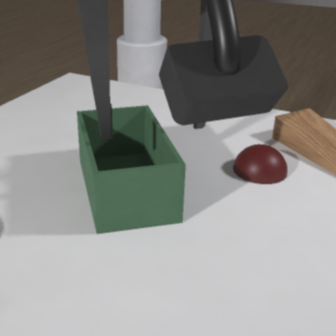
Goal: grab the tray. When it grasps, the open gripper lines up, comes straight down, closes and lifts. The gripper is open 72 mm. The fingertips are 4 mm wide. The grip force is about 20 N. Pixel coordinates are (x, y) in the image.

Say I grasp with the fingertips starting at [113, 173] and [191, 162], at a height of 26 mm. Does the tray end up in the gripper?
Yes
